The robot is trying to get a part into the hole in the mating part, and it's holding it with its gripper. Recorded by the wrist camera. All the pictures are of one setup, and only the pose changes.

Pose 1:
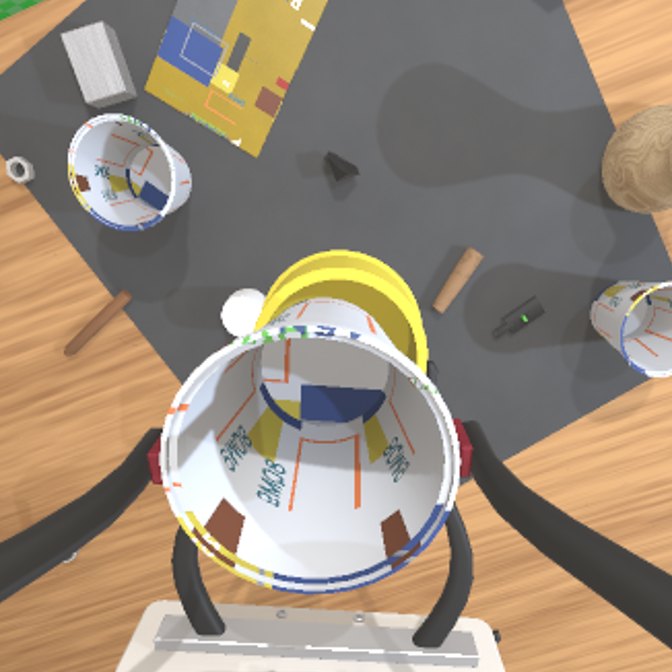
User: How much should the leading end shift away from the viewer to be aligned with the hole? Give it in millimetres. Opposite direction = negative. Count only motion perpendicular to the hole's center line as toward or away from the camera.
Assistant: 1
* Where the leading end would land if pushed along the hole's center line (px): (326, 354)

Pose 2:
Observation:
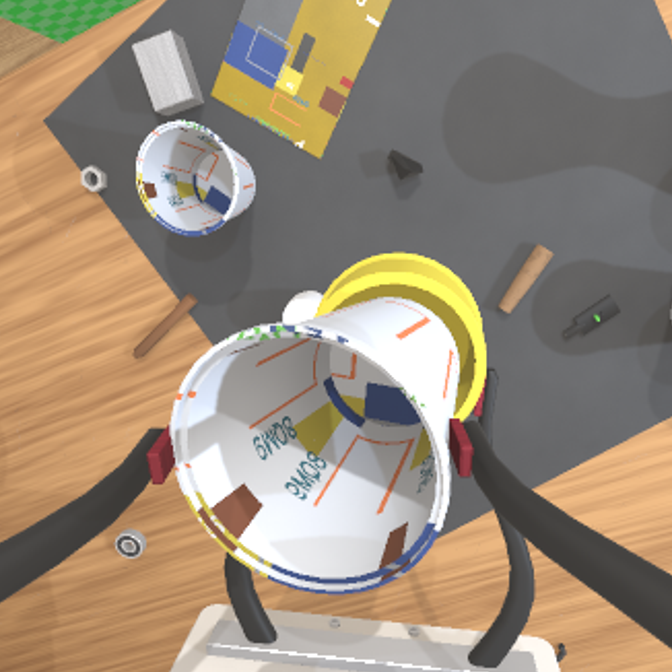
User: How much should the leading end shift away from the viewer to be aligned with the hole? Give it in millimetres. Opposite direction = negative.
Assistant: 2
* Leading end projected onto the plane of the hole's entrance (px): (392, 359)

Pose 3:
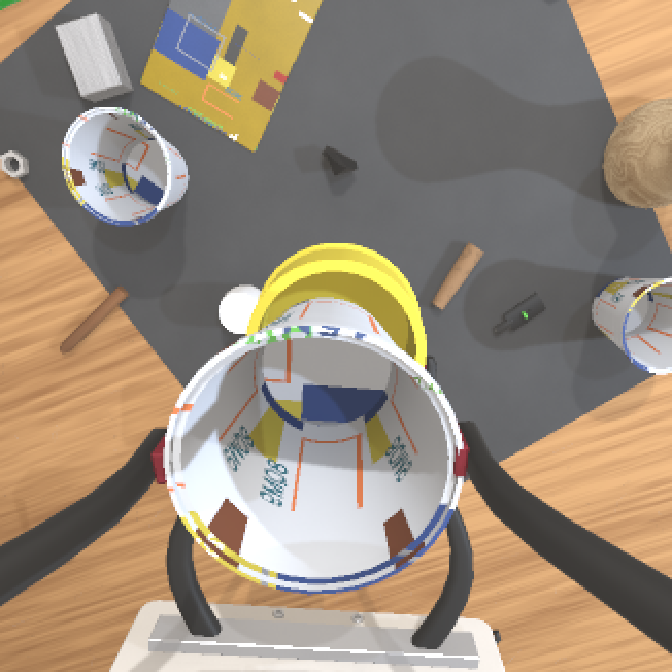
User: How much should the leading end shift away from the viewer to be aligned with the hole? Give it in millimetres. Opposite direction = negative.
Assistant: -1
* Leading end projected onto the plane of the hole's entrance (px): (327, 357)

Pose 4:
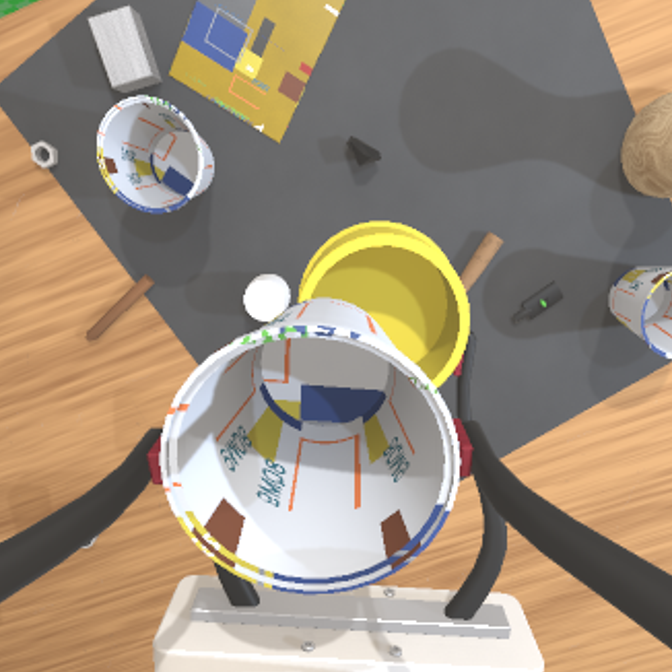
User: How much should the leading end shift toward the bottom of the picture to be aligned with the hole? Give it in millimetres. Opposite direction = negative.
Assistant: -7
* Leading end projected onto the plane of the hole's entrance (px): (327, 348)

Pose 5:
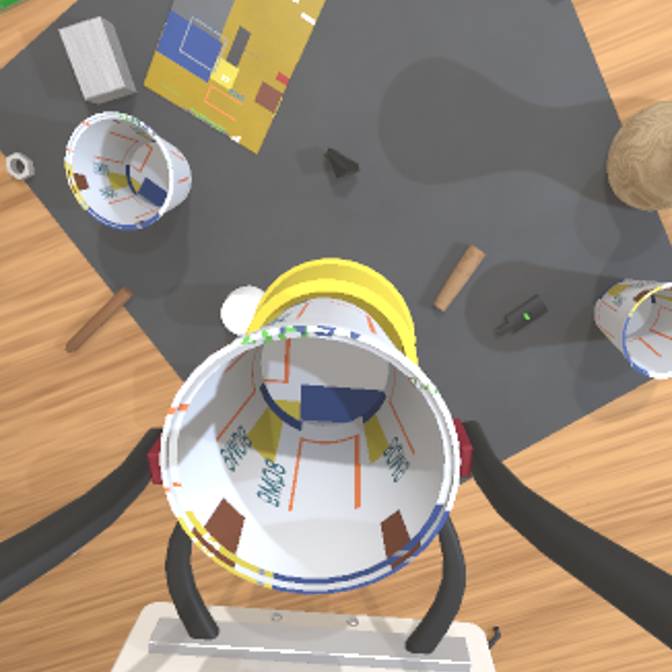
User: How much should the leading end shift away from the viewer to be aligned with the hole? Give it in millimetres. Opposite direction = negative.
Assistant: 5
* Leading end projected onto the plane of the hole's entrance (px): (327, 355)

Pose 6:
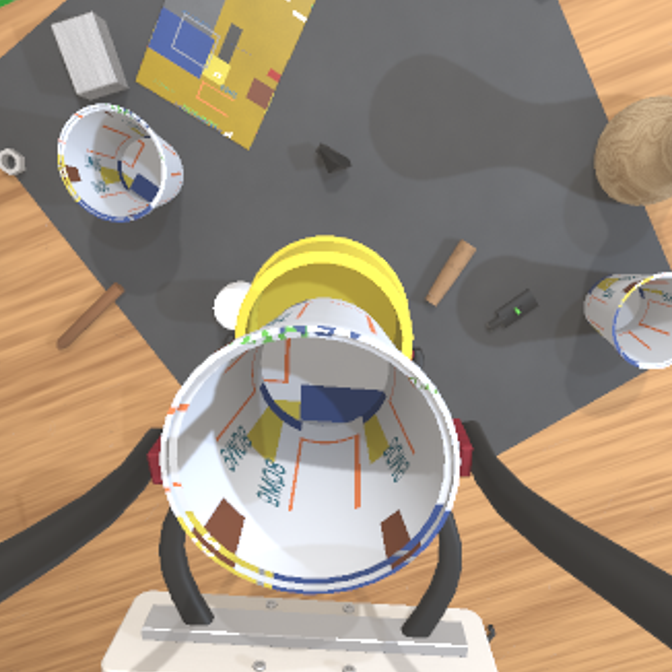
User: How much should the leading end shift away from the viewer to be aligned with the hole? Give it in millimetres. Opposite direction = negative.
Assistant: -3
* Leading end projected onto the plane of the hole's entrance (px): (326, 353)

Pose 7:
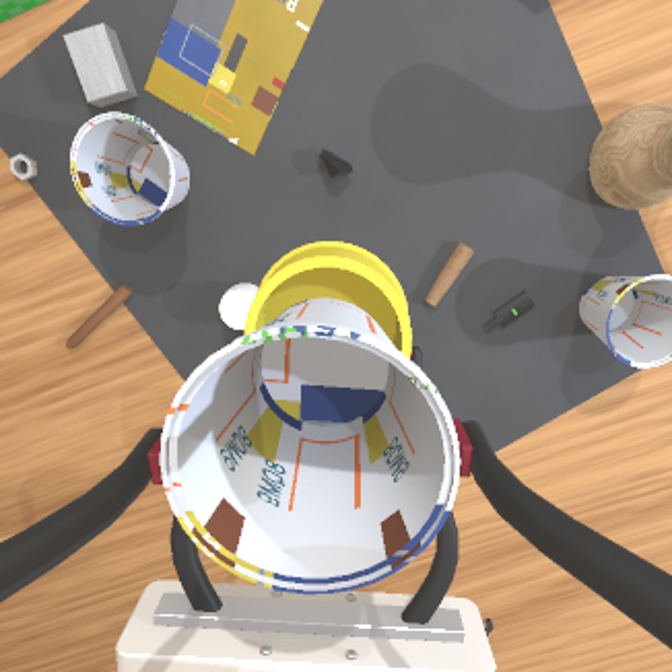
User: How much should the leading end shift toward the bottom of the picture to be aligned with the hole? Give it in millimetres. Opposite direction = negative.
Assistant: 0
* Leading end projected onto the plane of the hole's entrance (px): (328, 343)

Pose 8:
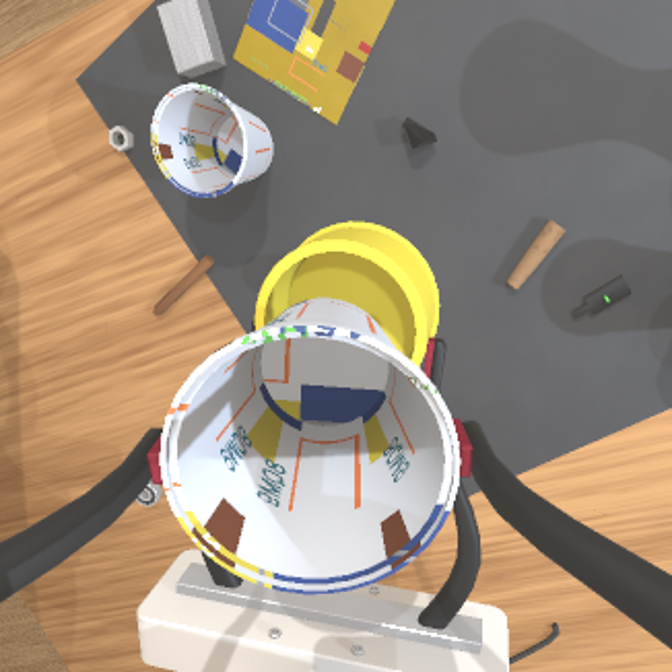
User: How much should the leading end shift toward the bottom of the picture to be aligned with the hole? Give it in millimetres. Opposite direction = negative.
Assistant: -5
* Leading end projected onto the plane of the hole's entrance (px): (338, 347)
